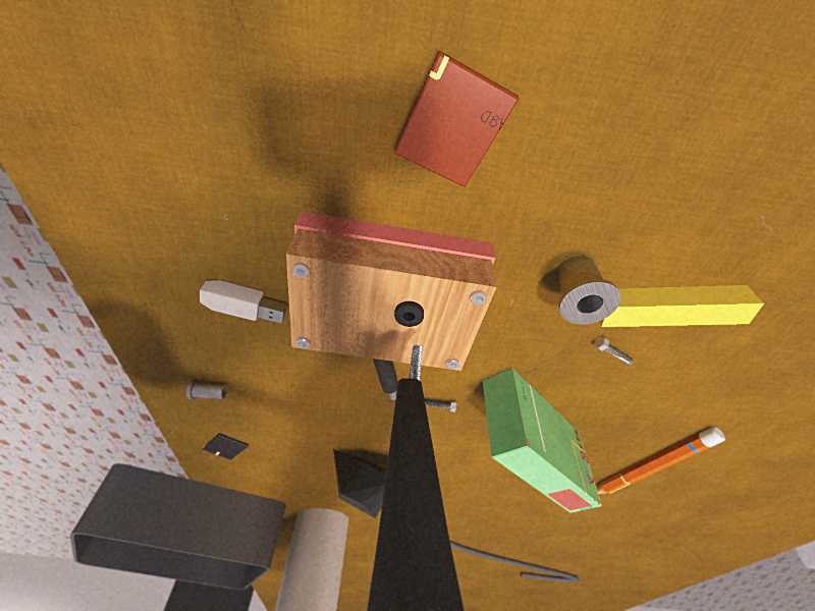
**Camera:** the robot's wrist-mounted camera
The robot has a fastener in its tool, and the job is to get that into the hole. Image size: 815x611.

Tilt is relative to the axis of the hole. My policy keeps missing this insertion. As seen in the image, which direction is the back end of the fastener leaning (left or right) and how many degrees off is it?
Left, 4 degrees

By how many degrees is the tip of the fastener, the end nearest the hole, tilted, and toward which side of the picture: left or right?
4° to the right

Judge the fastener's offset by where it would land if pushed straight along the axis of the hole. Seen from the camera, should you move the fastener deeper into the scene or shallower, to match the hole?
Shallower

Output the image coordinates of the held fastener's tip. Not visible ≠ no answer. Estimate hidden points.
(417, 347)

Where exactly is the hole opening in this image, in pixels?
(409, 316)

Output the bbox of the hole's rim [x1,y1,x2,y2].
[402, 312, 415, 320]

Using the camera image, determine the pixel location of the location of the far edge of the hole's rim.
(408, 320)

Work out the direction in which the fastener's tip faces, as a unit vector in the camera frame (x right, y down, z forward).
[0.11, -0.69, 0.71]

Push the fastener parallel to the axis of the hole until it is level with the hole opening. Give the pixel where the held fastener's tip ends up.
(418, 325)

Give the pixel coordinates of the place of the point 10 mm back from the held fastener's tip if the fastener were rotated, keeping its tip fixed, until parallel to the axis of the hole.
(417, 368)
